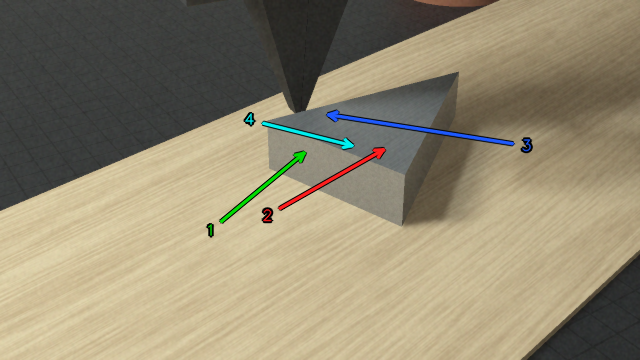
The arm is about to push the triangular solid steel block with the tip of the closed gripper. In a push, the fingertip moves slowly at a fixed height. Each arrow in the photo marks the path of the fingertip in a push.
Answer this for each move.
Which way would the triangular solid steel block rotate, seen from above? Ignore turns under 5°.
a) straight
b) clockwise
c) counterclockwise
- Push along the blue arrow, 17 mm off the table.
c
